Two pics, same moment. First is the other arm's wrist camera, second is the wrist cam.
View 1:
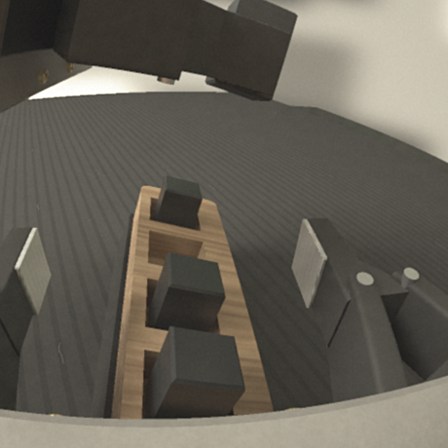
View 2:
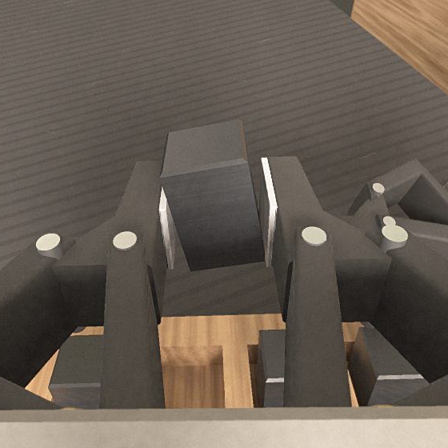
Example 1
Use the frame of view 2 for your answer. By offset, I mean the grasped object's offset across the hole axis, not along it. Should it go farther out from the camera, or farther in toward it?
Farther out from the camera, 2 mm.
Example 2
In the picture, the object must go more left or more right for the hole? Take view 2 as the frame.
More left
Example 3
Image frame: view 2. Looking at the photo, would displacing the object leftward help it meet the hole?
Yes
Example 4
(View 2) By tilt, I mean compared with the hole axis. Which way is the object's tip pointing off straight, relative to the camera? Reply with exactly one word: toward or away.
toward
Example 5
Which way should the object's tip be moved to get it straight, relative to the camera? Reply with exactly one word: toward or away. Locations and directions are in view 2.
away
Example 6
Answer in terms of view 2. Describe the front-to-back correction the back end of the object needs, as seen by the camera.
Leaning toward the camera
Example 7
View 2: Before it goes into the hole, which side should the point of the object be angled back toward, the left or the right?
It should be angled back toward the left.
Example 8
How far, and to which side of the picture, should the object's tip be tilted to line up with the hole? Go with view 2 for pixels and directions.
9° to the left
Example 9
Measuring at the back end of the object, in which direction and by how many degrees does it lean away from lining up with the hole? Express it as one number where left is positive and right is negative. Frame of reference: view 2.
+9°
